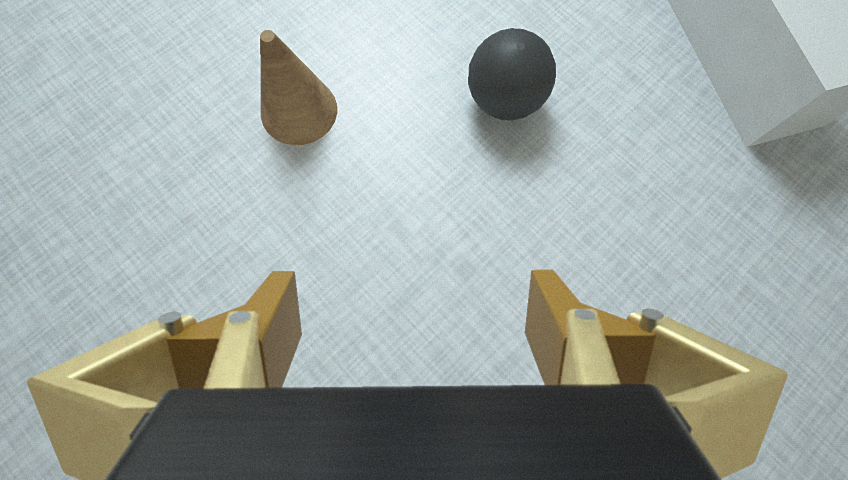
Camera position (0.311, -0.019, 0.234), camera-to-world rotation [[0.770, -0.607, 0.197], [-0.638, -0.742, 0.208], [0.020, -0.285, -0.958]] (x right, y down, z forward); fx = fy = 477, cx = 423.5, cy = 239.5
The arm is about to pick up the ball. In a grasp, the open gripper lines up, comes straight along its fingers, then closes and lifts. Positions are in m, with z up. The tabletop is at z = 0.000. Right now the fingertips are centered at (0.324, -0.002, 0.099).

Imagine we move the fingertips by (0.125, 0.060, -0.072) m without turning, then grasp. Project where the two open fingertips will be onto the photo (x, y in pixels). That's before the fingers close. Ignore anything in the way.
(467, 77) and (595, 78)

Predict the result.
It's held firmly, and lifts cleanly.

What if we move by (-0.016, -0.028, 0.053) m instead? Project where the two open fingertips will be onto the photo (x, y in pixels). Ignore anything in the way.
(241, 450) and (650, 445)

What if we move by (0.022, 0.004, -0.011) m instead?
(355, 256) and (560, 255)
